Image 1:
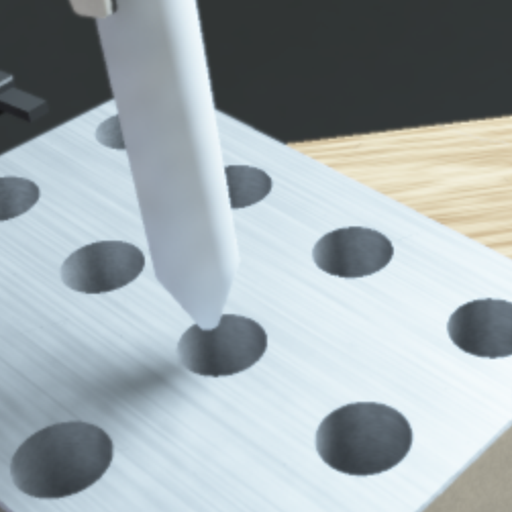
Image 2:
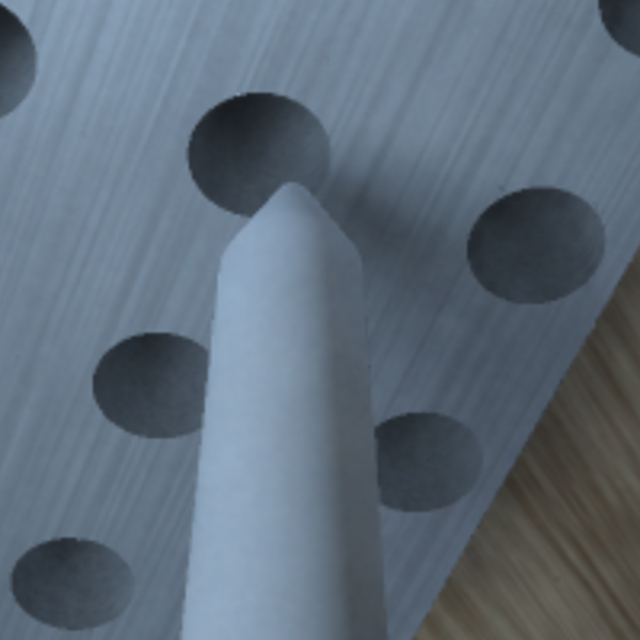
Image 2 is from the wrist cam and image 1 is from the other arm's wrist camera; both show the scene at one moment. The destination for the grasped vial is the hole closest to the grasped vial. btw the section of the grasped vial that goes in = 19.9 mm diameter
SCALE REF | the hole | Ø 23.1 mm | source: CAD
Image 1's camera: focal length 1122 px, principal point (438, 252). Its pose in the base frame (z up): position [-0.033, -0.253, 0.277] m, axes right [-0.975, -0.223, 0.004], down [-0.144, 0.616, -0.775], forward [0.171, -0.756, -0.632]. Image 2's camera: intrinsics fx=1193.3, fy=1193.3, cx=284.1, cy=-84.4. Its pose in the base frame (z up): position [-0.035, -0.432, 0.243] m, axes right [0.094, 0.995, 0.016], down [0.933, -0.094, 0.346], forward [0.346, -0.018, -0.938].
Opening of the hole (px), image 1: (222, 344)
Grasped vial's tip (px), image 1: (208, 323)
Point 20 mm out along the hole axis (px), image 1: (212, 285)
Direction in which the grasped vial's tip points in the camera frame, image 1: [0.03, 0.80, 0.59]
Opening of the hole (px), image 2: (259, 156)
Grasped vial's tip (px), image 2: (292, 196)
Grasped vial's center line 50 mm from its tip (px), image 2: (287, 467)
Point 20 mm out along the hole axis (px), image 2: (258, 230)
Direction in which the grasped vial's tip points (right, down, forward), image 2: [0.02, -0.39, 0.92]
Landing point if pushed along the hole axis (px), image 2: (291, 153)
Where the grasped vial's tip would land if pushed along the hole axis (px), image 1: (214, 358)

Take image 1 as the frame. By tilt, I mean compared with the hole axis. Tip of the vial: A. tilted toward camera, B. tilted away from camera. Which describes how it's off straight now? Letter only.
A

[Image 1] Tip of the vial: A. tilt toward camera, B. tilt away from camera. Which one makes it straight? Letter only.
B

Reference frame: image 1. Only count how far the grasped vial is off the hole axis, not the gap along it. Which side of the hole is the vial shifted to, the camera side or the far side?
The camera side, 4.5 mm.

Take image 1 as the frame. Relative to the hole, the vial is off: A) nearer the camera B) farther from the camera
A

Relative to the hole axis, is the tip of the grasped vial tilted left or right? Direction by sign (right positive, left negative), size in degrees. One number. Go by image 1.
1
